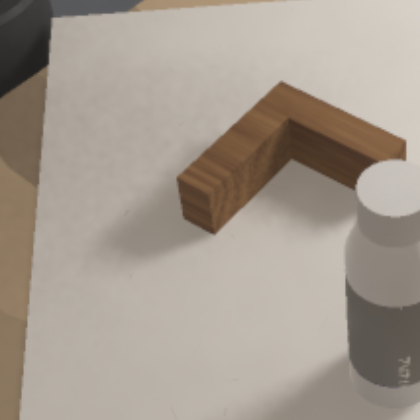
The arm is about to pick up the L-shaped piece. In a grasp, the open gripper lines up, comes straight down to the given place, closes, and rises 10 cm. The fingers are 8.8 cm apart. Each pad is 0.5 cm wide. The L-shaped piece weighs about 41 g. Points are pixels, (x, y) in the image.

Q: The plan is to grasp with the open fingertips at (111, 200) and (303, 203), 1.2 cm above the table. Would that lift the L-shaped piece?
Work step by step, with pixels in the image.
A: Way in: clear.
The fingers overlap it by 1.6 cm from their tips.
Width at the pads: 2.4 cm
Once gripped, the pads press on it about 5° from head-on.
Weight: about 41 g
Center of mass: (289, 153), 4.7 cm horizontally from the middle of where it's gripped
The pads can hold that.
Answer: Yes
